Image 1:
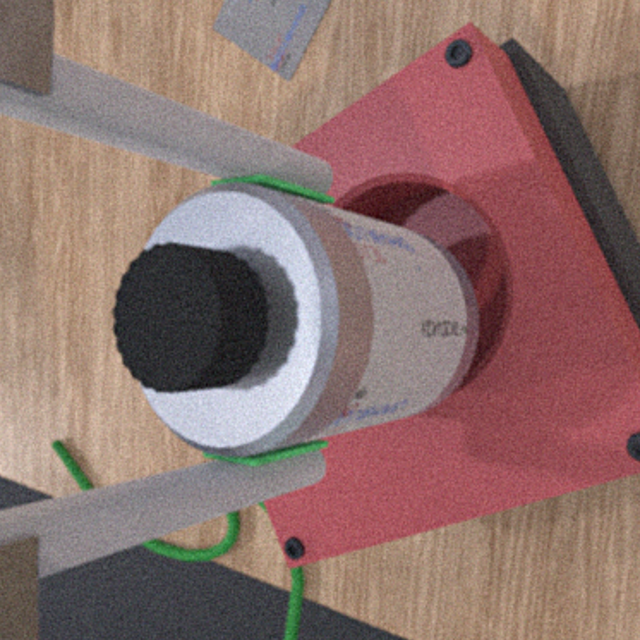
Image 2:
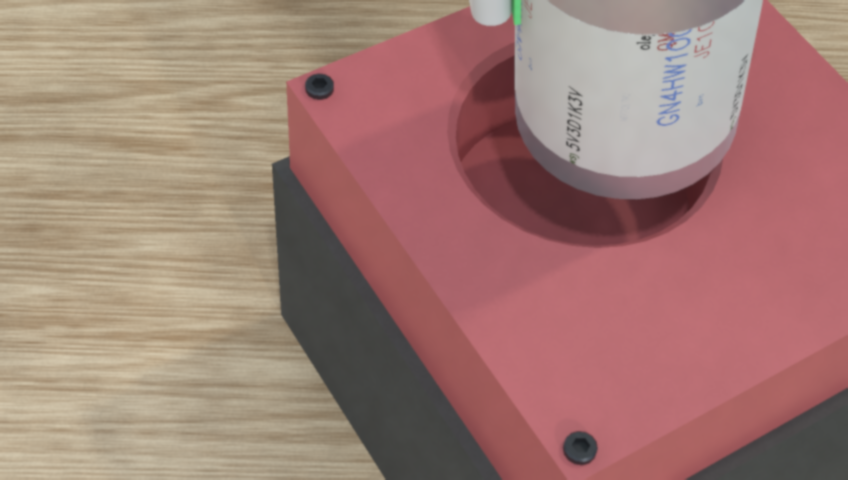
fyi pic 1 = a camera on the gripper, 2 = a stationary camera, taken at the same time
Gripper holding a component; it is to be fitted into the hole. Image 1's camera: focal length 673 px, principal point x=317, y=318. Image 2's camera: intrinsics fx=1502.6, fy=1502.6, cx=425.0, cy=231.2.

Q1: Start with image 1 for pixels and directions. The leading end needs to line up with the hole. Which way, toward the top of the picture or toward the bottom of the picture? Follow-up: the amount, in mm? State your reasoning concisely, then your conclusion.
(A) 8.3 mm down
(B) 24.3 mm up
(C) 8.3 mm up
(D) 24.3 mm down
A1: Leading end at x=391, y=323, hole at x=397, y=290
Gap along the axis ≈ 5.4 mm
Pushed straight in, it lands at x=400, y=321
Its miss has a component of 31.5 px toward the bottom of the picture
Scale that way ≈ 3.79 px/mm
Offset = 31.5 / 3.79 = 8.3 mm
So: C
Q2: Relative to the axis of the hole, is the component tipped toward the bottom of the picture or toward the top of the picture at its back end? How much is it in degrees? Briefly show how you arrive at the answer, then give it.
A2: Leading end at x=391, y=323
50 mm back along its center line: x=276, y=320
If it were straight, that would be at x=282, y=346
The difference has a component of 26.6 px toward the top of the picture
At about 5.13 px/mm, that's 26.6 / 5.13 = 5.2 mm
Its back end leans asin(5.2 / 50) = 6° that way, so its leading end points toward the bottom of the picture
So: up, 6 degrees
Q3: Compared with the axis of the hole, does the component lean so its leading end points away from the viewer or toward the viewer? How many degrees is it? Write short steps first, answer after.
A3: If it were straight, the component would be seen about 26° from end-on
It's seen about 27° from end-on
Its back end leans 27 - 26 = 1° away from the viewer, so its leading end points toward the viewer
So: toward, 1 degree
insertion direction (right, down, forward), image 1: [0.52, -0.08, 0.85]
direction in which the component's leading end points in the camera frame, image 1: [0.54, 0.02, 0.84]
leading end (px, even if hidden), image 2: x=625, y=113
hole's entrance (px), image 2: x=585, y=134
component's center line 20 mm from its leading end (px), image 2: x=631, y=54
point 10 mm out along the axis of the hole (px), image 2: x=591, y=104
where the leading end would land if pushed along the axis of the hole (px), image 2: x=621, y=129
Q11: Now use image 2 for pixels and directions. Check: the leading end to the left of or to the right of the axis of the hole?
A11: right
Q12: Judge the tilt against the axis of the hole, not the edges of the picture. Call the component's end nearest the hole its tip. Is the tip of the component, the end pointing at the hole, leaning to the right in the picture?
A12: Yes
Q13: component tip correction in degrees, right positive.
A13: -5
